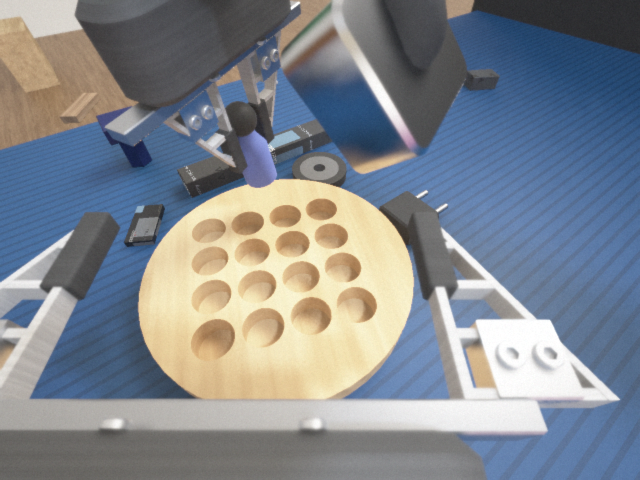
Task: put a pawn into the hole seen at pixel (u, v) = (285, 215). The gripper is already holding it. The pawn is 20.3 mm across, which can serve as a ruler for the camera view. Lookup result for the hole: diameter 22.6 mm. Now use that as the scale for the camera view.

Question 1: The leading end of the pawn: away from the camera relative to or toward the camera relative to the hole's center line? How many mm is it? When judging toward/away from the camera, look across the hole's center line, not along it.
away, 9.1 mm
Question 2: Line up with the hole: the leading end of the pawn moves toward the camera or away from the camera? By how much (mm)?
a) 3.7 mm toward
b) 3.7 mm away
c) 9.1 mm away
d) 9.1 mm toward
d
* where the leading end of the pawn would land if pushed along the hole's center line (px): [267, 209]
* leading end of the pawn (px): [261, 177]
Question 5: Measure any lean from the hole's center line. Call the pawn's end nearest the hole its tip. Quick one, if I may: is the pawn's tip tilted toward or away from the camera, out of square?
Away
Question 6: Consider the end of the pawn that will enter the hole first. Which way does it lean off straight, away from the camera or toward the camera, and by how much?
Away from the camera, 2°
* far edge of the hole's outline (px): [283, 205]
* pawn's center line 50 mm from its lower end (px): [234, 105]
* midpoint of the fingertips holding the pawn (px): [253, 153]
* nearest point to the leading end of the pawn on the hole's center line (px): [280, 183]
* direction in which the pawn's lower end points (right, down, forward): [0.13, 0.60, 0.79]
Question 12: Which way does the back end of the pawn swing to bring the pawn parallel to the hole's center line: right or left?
right
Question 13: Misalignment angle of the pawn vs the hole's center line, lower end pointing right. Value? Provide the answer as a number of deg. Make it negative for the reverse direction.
8
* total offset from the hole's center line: 14.5 mm
